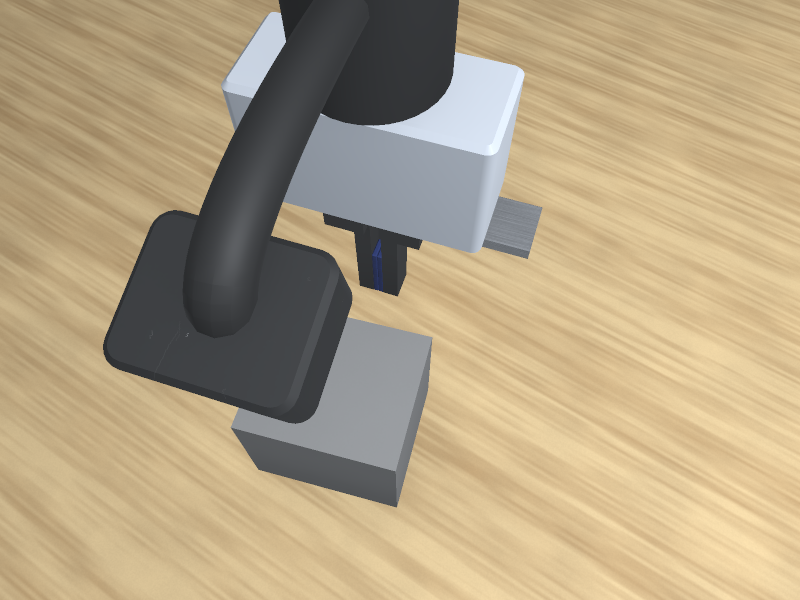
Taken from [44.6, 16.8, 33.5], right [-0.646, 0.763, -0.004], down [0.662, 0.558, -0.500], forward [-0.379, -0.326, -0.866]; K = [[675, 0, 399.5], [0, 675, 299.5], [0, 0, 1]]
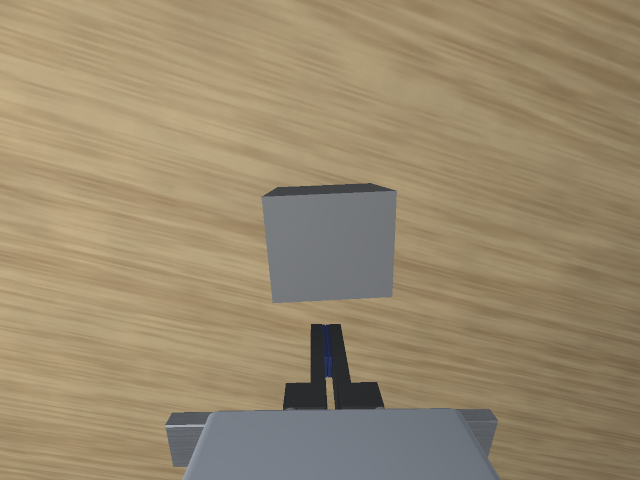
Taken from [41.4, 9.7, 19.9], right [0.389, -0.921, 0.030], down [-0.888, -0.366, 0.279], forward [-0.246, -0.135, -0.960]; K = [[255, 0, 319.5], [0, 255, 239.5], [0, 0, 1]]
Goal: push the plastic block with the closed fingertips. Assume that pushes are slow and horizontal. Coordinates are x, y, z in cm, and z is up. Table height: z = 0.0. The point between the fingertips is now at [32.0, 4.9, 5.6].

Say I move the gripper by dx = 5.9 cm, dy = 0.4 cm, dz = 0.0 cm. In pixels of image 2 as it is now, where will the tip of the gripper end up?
[357, 252]

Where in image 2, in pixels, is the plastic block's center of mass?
[327, 235]

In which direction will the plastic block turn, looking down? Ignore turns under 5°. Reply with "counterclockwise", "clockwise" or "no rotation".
counterclockwise

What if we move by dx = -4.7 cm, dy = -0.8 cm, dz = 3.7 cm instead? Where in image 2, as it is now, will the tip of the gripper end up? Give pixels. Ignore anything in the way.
[309, 445]

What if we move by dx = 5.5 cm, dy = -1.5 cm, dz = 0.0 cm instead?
[384, 268]
